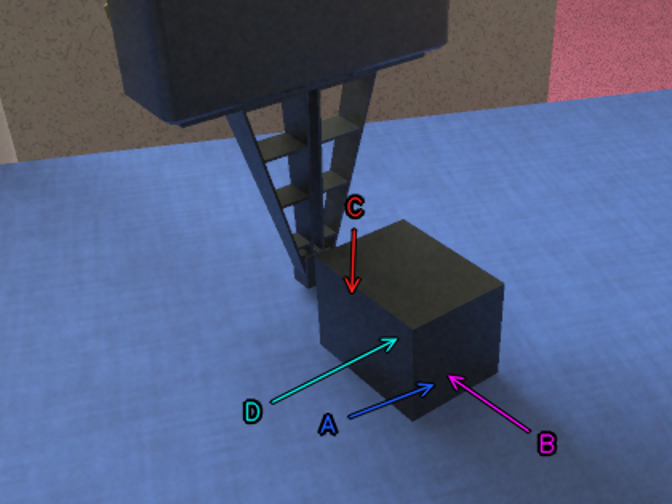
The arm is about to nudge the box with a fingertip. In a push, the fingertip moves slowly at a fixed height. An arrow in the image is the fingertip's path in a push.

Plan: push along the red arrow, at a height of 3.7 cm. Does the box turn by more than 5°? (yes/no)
yes

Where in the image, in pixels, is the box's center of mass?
(407, 315)

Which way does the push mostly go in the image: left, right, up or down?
down
